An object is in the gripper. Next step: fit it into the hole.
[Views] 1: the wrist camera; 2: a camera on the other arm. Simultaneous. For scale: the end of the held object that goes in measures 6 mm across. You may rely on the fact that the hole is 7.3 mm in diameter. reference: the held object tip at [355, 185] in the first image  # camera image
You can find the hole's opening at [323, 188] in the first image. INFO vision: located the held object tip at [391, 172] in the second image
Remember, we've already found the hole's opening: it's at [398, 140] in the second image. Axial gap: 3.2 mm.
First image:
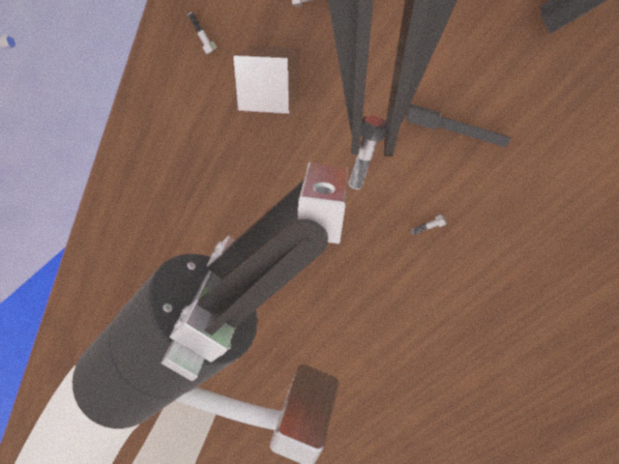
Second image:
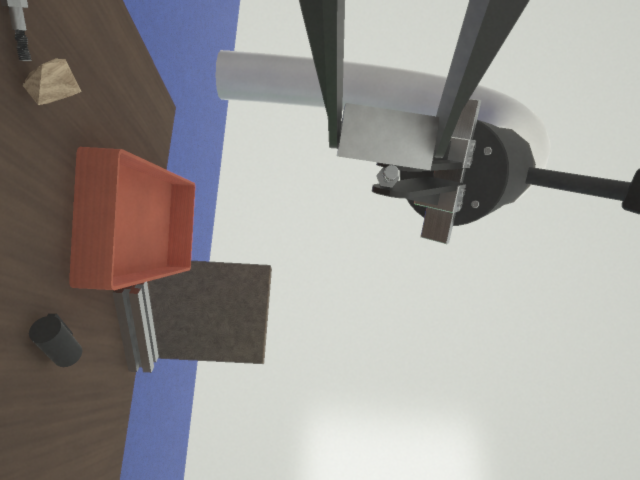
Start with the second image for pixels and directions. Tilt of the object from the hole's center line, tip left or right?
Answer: Left
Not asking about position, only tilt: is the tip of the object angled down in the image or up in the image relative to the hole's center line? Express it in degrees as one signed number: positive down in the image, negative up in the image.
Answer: -8
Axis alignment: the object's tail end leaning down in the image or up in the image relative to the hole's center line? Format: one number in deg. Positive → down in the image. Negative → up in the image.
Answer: 8
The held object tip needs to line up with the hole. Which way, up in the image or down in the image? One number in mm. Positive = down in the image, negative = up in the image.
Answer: -13.0
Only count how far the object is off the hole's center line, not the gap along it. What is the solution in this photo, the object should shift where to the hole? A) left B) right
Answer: B
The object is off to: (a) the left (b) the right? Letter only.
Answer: a
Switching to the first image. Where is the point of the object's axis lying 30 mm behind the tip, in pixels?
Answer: [375, 121]
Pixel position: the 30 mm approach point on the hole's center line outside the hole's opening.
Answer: [331, 121]
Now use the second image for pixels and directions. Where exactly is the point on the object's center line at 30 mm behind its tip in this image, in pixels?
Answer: [387, 177]
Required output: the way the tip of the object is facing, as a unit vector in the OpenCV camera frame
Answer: [-0.08, 0.06, -0.99]
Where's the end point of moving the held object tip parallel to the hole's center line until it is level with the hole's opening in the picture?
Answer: [392, 172]
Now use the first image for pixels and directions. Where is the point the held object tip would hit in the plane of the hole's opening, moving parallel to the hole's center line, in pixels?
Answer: [354, 191]
